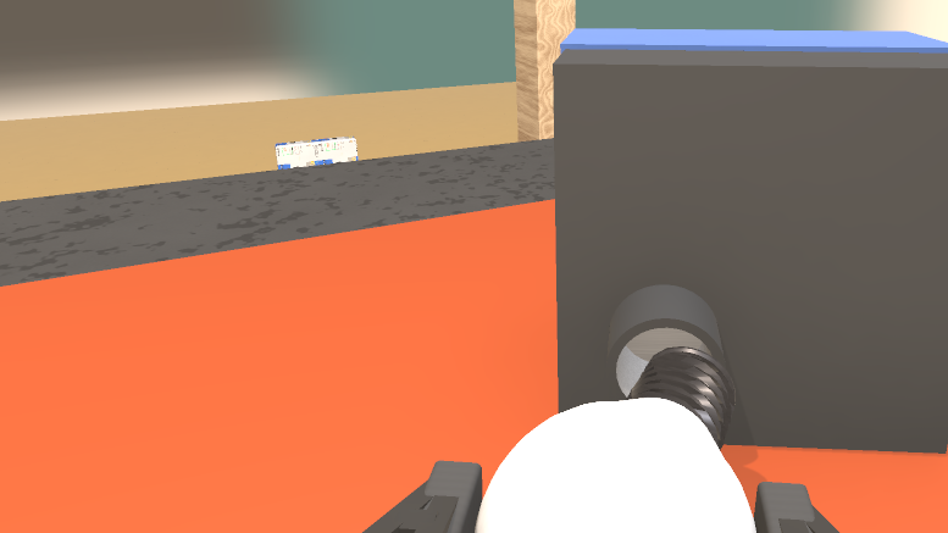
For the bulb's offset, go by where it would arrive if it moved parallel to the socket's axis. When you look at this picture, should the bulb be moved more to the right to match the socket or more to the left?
left
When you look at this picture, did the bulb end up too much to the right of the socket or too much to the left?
right
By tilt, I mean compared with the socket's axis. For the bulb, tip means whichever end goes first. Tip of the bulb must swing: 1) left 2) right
1
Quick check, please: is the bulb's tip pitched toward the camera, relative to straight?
No
